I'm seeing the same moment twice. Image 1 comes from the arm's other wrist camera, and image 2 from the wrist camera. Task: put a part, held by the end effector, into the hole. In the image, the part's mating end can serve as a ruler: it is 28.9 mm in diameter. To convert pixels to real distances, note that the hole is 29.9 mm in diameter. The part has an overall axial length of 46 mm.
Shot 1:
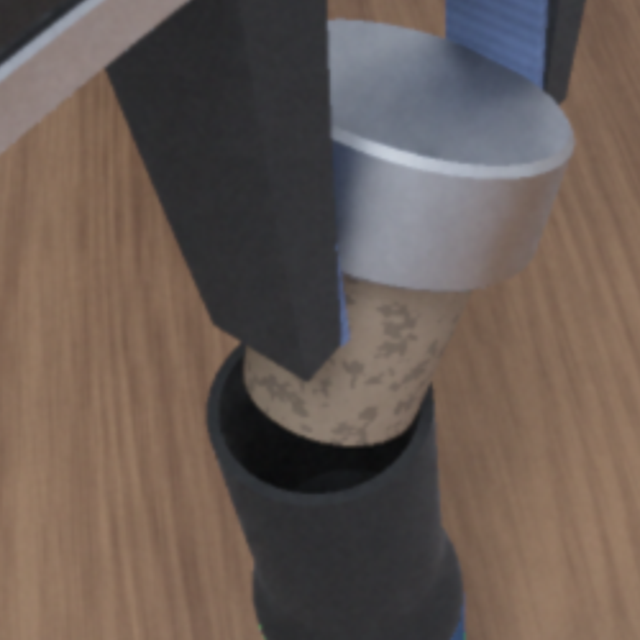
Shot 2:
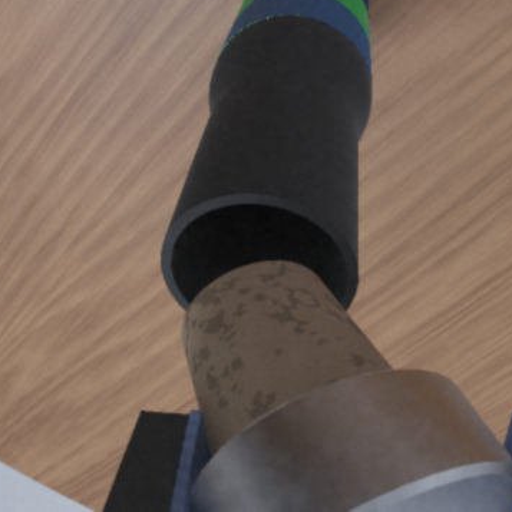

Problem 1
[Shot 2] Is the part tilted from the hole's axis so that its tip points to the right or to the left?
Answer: left

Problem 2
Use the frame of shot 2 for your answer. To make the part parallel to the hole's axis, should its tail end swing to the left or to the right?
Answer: left

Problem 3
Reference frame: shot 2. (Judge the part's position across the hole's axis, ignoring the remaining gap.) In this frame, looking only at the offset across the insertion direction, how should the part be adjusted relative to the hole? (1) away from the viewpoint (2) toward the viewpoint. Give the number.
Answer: 2

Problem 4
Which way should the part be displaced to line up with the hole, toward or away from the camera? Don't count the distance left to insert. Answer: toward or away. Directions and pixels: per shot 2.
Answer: toward
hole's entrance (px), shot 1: (319, 403)
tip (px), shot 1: (331, 385)
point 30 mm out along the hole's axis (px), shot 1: (294, 273)
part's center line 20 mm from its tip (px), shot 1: (364, 266)
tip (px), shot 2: (255, 319)
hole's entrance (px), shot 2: (258, 275)
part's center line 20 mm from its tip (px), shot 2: (302, 413)
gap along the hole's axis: 7.3 mm
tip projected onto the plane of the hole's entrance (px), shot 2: (260, 288)
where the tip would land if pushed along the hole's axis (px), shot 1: (336, 413)

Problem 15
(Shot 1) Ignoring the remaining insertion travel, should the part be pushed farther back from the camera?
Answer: Yes.

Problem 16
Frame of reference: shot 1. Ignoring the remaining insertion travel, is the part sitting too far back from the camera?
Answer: No.
